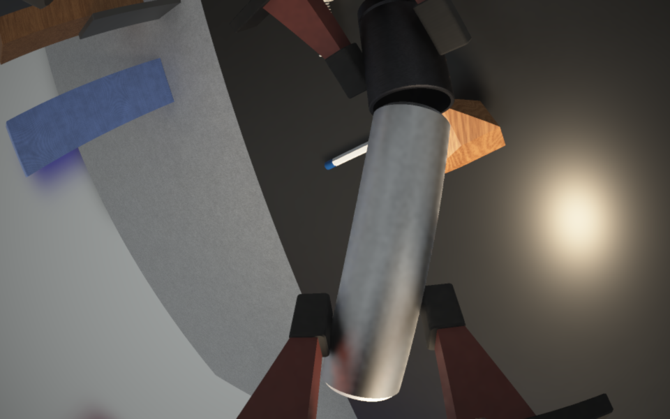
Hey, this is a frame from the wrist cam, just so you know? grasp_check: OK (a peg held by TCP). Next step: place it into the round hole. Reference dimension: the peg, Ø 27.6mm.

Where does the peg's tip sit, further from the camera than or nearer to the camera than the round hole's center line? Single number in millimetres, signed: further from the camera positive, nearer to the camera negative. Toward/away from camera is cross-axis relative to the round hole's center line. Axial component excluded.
+2.1

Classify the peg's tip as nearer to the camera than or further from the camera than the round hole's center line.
further

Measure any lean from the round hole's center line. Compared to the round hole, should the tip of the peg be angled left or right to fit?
Left.

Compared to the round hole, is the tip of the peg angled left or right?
Right.
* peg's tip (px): (412, 117)
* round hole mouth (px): (412, 106)
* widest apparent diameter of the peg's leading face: 66 px
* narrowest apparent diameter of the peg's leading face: 27 px
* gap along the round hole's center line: 3.3 mm
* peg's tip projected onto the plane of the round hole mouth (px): (411, 108)
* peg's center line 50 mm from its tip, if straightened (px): (428, 260)
